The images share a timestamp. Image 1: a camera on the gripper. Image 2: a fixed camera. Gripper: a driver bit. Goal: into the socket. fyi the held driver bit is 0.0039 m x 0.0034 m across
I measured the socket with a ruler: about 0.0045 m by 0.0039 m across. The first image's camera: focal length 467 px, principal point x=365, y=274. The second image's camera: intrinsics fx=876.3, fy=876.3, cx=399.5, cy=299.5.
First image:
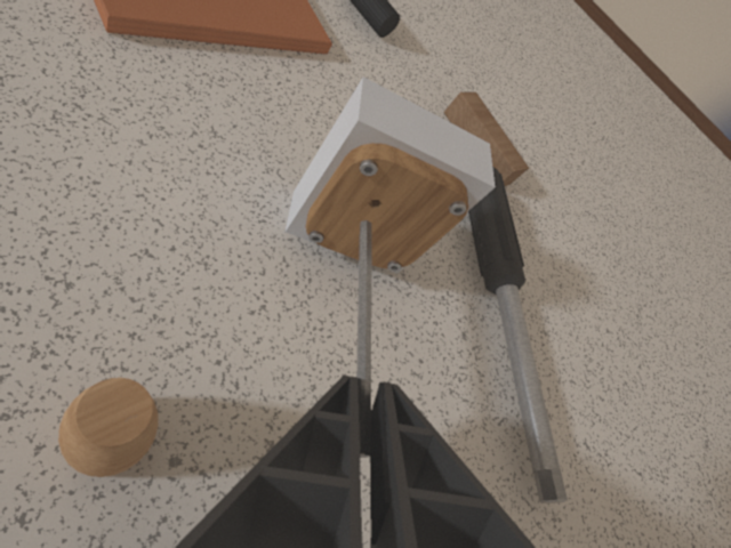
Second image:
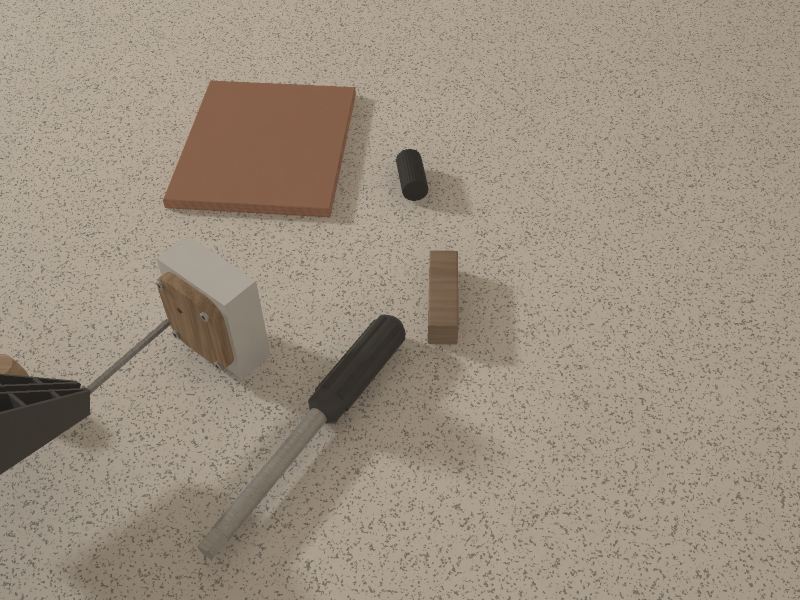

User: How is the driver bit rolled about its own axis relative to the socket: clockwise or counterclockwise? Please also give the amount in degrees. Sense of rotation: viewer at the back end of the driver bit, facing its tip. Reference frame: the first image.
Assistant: Hard to tell from this view: probably between 1° clockwise and 30° counterclockwise. A closer look or another angle would help.

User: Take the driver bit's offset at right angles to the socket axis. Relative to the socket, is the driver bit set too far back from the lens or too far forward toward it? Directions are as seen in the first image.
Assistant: Too far back from the lens, 1.8 mm.

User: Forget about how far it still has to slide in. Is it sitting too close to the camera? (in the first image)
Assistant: No

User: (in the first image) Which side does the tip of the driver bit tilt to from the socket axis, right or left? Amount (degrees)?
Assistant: Left, 3°

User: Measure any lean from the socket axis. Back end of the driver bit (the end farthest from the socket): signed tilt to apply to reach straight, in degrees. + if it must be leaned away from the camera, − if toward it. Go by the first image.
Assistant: -2°

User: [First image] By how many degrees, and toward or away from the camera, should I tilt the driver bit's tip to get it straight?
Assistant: 2 degrees, away from the camera.

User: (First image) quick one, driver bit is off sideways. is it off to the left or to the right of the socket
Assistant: to the left

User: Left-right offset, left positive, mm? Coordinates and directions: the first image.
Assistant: 2.5 mm
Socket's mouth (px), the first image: x=375, y=204
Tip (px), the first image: x=365, y=223
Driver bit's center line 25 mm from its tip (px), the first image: x=364, y=294
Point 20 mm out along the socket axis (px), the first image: x=371, y=256
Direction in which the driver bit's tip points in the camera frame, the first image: [0.01, -0.85, 0.53]
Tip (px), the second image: x=168, y=321
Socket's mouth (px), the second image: x=179, y=311
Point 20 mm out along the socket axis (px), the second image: x=147, y=336
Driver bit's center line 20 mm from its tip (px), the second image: x=137, y=348
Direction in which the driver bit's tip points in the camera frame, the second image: [0.59, -0.61, 0.53]
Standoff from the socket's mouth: 6.6 mm
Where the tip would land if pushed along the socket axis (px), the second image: x=179, y=313
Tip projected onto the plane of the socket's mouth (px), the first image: x=367, y=207
